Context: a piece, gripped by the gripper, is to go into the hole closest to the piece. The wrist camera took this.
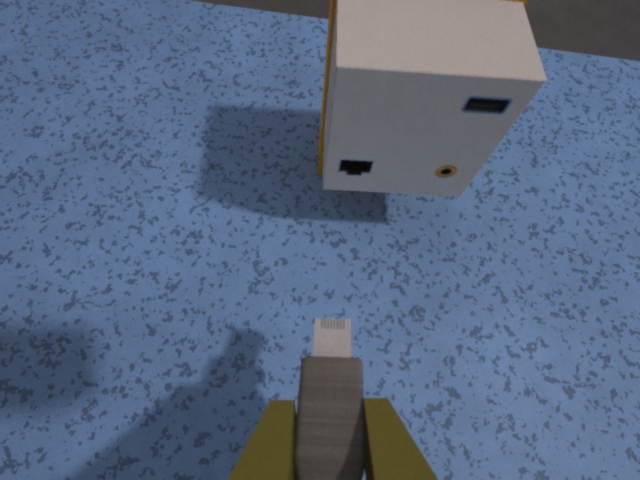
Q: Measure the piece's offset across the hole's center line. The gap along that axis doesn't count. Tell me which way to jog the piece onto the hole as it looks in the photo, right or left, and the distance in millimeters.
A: Right, 8.0 millimeters
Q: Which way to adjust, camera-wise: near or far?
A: Near.
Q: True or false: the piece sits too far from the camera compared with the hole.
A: True
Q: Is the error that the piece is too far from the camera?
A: Yes
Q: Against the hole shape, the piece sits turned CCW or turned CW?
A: CCW
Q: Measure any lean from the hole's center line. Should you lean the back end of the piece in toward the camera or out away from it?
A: away
